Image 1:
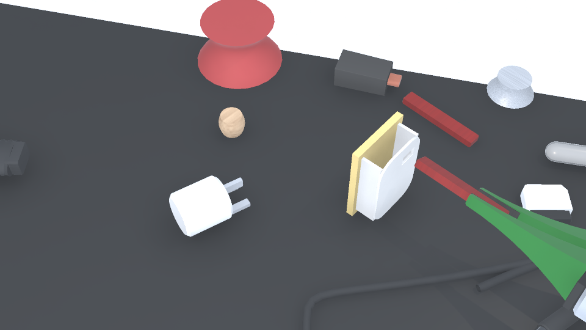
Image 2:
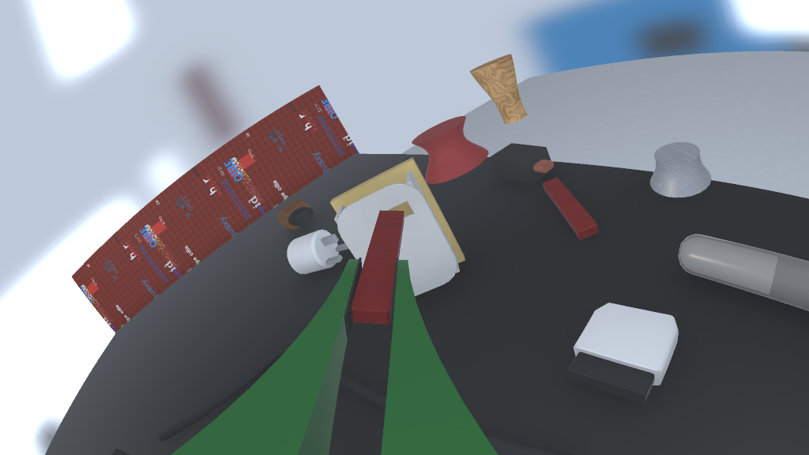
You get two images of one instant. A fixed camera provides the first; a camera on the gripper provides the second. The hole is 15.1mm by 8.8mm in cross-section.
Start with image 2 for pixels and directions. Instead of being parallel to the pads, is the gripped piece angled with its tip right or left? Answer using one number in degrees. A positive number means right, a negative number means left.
2

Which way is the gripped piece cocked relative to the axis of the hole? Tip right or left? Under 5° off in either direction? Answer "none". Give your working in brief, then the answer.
Tip at (392, 215)
50 mm back along its center line: (381, 265)
If it were straight, that would be at (385, 264)
The difference has a component of 4.4 px left
At about 2.37 px/mm, that's 4.4 / 2.37 = 1.9 mm
Its rear end leans asin(1.9 / 50) = 2° that way, so its tip points right
Final answer: none

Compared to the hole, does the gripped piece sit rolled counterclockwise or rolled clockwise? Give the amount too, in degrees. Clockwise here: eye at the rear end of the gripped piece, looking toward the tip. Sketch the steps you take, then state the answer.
Across its tip, its midline runs from (381, 215) to (402, 216)
Matched to the hole, that would run from (382, 220) to (401, 211)
So it's rolled about 28° clockwise
Final answer: clockwise, 28°

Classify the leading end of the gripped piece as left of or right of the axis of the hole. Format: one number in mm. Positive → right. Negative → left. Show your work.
Tip at (392, 215), hole at (399, 213)
Gap along the axis ≈ 11.5 mm
Pushed straight in, it lands at (393, 207)
Its miss has a component of 6.6 px left
Scale that way ≈ 1.72 px/mm
Offset = 6.6 / 1.72 = 3.8 mm
Final answer: -3.8

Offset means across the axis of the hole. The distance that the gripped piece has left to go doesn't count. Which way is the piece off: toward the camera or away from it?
Toward the camera, 3.0 mm.

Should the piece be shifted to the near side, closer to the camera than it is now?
No
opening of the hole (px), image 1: (408, 156)
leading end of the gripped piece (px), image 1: (419, 160)
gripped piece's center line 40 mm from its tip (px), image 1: (459, 187)
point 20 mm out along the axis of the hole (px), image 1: (428, 168)
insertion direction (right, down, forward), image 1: [-0.76, -0.51, 0.41]
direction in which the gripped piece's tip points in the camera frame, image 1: [-0.73, -0.53, 0.44]
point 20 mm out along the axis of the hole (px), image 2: (397, 228)
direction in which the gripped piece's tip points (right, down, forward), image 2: [0.06, -0.45, 0.89]
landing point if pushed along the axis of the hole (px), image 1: (407, 153)

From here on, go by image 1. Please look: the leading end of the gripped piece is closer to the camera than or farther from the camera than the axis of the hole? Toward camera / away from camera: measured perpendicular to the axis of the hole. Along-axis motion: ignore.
closer

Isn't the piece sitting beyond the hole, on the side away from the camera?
No

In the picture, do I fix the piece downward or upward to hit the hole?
Fix it downward in the picture.

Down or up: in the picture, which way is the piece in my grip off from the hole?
up
